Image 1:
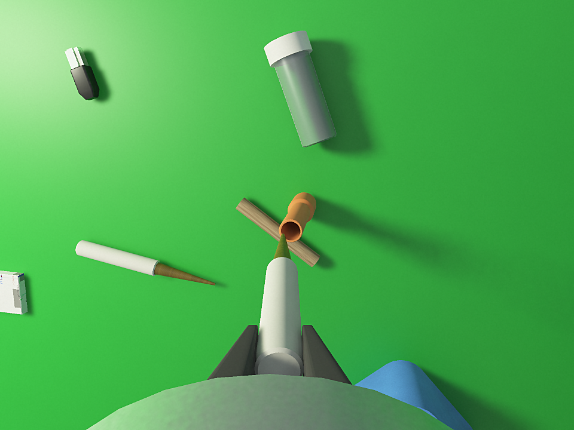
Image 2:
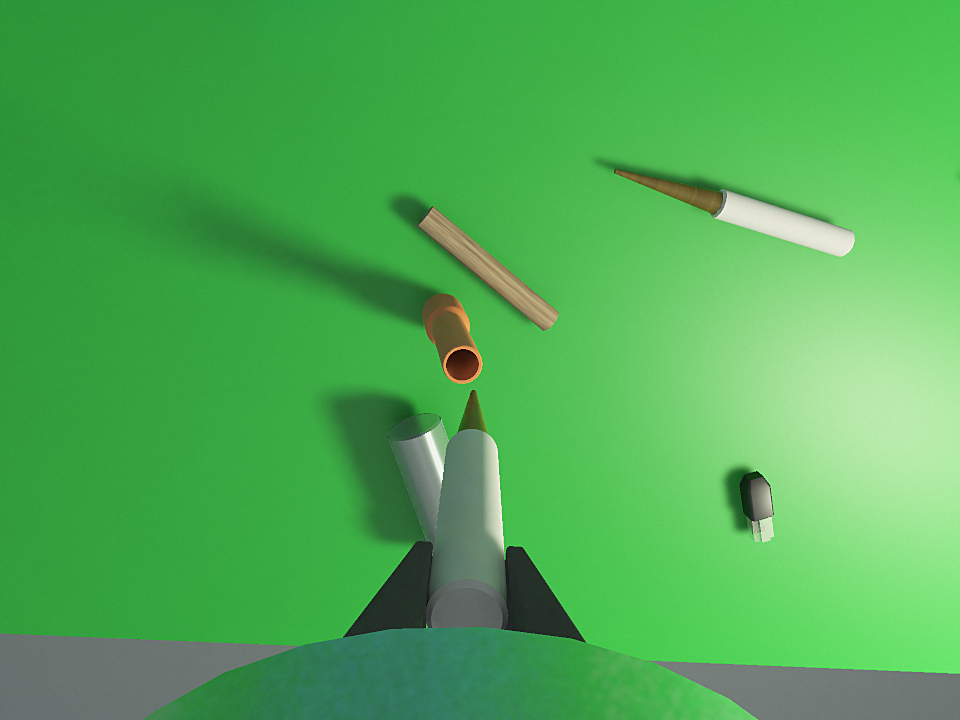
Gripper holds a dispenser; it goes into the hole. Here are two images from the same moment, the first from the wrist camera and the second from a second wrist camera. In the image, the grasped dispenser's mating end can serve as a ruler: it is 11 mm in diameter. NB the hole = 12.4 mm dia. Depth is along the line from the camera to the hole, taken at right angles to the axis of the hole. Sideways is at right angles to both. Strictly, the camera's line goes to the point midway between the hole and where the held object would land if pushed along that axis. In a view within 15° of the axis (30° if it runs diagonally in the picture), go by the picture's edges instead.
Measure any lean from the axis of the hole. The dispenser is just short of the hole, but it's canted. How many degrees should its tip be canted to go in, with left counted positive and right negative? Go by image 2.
+7°
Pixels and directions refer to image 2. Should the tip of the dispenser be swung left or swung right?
It should be swung left.
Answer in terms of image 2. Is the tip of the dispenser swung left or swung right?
It's swung right.
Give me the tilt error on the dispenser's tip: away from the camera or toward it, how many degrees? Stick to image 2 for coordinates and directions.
Away from the camera, 5°
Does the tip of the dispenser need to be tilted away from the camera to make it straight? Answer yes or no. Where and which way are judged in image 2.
no
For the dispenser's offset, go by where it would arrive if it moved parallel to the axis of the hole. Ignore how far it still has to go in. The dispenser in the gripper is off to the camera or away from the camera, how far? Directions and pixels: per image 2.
Away from the camera, 3.6 mm.
